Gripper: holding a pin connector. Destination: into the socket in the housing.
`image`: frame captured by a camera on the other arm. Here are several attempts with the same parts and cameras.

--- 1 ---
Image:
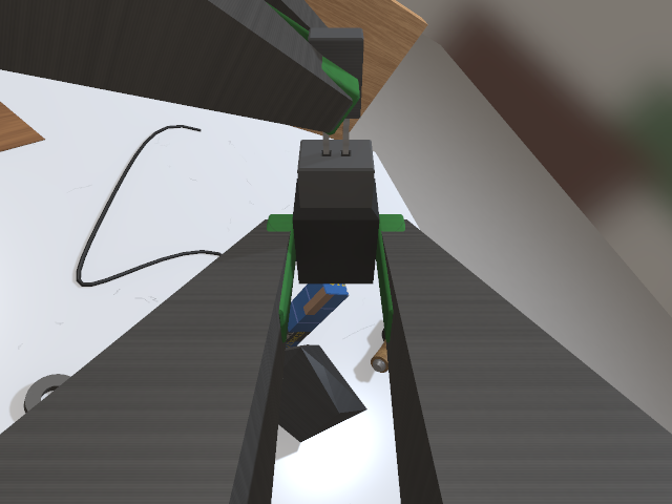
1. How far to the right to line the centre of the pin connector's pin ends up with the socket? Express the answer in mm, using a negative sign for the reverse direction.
0.0
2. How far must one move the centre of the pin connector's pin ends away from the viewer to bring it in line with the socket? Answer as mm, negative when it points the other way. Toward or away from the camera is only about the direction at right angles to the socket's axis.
0.0
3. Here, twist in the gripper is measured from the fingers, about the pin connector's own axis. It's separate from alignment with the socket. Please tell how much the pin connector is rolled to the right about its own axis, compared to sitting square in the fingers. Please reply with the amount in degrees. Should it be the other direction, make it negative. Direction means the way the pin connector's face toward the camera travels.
0
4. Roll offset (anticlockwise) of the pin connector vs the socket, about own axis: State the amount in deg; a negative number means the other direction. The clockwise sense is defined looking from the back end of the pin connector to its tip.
0
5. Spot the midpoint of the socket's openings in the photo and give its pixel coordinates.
[335, 153]
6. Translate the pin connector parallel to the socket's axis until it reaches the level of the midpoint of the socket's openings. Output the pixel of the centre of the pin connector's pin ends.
[335, 153]

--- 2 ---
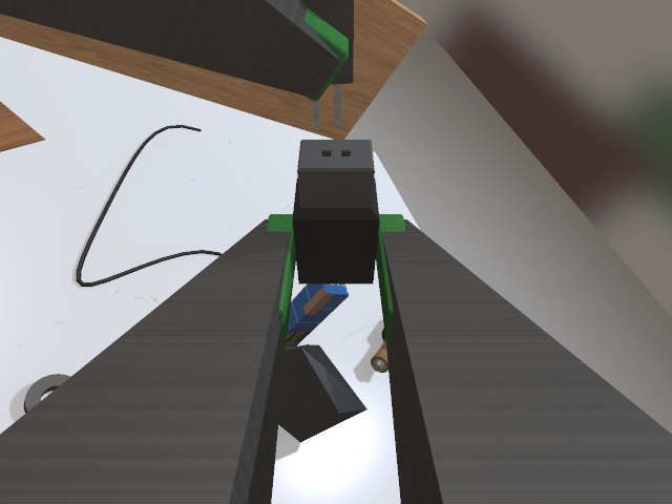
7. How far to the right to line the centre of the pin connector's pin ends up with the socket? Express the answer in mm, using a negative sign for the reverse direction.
1.4
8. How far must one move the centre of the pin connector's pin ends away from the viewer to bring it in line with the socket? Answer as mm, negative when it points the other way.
2.9
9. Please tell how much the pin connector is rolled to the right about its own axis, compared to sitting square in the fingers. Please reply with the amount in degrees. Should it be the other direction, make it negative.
6
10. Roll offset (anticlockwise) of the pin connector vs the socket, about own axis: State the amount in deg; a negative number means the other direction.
3
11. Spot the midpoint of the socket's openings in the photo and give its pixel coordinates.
[335, 153]
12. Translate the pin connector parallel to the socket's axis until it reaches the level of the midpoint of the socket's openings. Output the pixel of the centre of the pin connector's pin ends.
[327, 162]

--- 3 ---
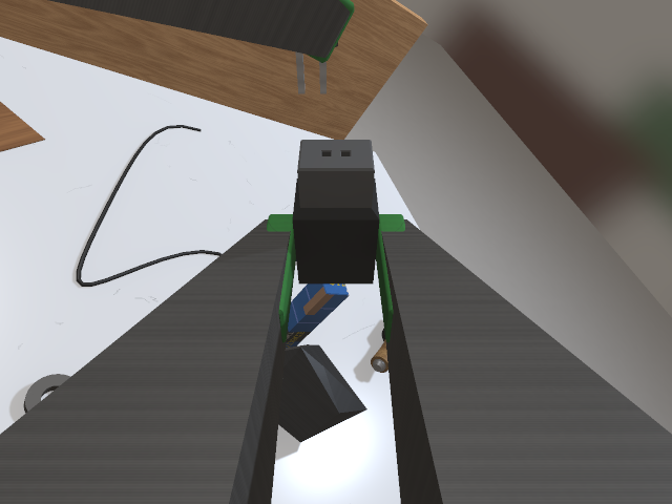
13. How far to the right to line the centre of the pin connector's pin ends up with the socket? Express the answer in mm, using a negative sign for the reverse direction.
3.8
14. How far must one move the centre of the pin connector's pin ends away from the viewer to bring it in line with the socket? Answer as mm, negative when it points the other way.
-0.2
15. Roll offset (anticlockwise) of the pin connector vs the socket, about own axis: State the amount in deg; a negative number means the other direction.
1
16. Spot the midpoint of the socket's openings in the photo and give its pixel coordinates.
[335, 153]
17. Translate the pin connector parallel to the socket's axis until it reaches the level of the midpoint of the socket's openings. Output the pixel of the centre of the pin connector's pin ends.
[315, 152]

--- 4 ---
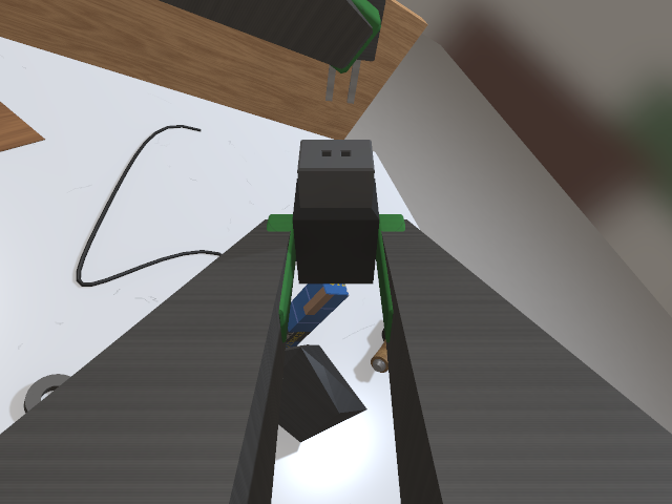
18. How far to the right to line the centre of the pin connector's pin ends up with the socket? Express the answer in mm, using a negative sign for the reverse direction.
-0.6
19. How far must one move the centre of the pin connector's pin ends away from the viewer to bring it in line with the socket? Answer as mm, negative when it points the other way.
1.0
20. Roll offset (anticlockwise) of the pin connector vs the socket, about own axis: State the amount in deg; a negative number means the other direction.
0
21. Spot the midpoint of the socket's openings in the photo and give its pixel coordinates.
[335, 153]
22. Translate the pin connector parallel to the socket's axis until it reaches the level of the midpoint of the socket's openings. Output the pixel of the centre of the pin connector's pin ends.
[339, 156]

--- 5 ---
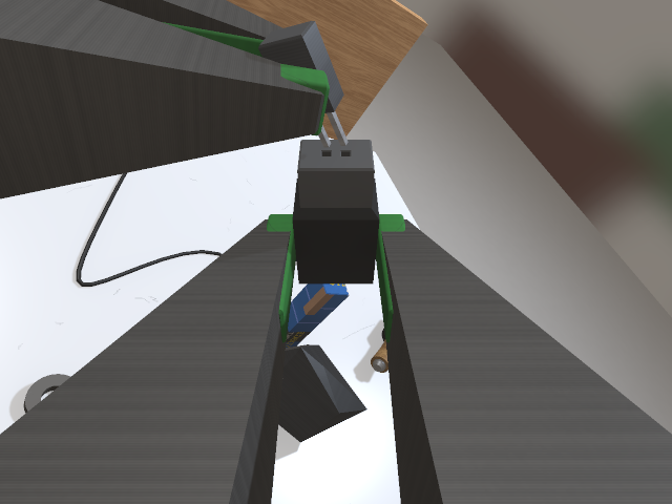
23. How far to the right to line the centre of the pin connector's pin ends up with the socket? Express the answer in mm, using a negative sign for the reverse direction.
0.0
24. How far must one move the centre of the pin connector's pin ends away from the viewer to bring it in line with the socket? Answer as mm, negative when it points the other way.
-0.2
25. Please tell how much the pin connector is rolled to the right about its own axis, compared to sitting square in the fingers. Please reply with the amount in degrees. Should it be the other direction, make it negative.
-29
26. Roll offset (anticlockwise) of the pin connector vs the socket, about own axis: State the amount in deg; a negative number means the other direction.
-22
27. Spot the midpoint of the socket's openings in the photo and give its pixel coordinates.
[335, 153]
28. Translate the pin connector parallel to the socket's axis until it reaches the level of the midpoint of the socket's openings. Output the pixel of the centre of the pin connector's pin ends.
[335, 152]

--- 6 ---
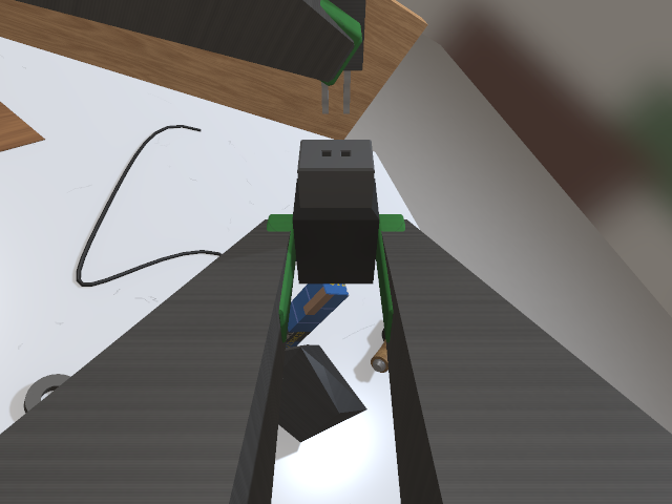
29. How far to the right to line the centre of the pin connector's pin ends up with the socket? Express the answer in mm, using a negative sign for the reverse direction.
0.0
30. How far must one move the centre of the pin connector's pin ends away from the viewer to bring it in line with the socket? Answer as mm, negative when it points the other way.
0.0
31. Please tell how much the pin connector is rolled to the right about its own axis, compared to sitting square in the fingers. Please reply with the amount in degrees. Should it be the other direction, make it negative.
0
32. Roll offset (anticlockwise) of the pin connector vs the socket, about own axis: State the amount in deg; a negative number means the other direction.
0
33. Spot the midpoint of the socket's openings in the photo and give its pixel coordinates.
[335, 153]
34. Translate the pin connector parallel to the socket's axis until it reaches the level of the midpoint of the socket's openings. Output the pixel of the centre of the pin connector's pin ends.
[335, 153]

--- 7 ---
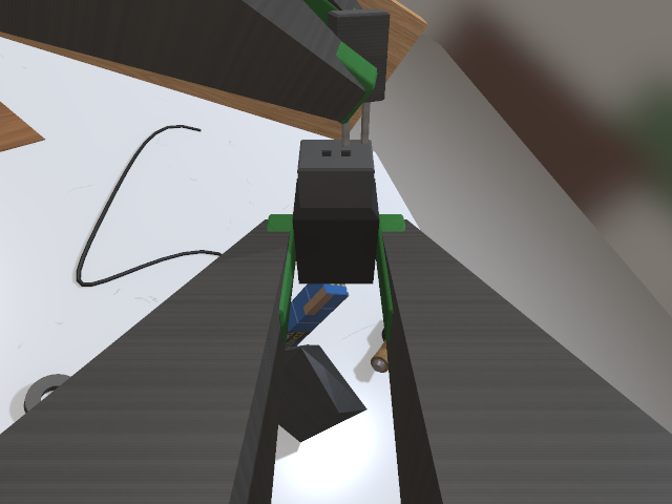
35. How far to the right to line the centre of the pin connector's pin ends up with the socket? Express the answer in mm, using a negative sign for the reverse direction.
-3.3
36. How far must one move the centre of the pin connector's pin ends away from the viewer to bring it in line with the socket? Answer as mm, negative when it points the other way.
1.4
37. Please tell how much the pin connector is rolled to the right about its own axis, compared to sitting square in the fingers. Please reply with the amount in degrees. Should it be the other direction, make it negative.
28
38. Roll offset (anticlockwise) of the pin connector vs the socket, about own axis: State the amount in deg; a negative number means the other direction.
18
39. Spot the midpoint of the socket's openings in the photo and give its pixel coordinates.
[335, 153]
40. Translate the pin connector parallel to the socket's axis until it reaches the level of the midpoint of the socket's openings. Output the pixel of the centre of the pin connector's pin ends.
[354, 158]

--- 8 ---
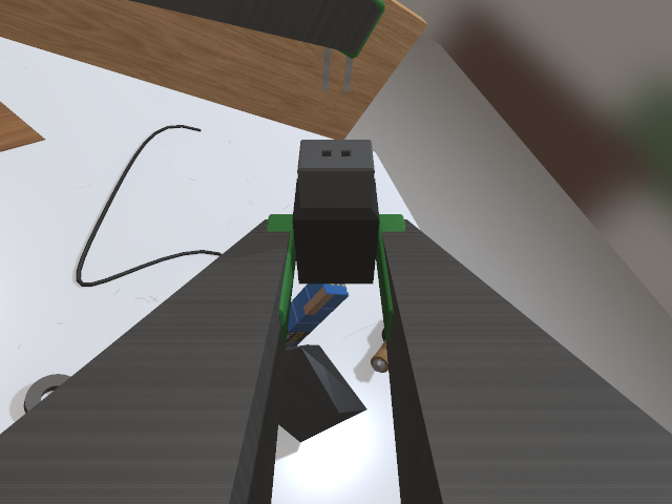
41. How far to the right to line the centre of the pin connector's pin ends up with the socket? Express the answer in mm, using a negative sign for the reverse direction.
0.0
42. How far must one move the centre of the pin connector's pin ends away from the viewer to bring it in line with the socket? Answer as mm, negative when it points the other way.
-1.5
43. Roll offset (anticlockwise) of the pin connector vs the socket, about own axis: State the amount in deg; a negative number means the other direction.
-2
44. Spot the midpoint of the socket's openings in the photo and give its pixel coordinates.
[335, 153]
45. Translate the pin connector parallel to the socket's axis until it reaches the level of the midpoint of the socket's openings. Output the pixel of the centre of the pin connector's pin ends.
[336, 148]
